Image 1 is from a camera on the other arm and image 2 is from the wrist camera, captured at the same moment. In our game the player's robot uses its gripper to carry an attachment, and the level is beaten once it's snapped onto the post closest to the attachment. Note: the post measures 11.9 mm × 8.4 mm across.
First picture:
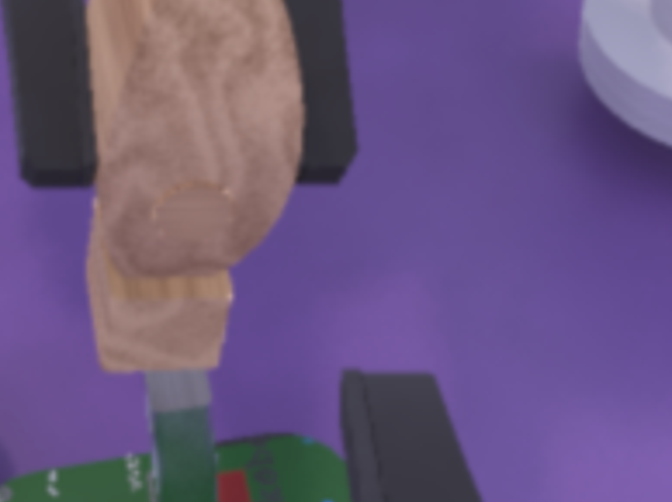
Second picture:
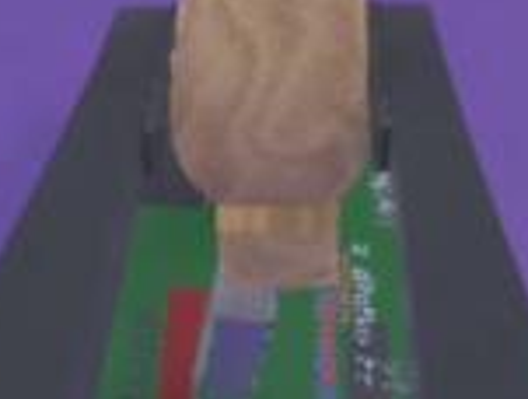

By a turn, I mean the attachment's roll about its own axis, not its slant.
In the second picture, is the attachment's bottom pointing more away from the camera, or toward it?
Away
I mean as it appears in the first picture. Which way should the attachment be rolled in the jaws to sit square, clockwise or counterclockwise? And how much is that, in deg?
0 deg
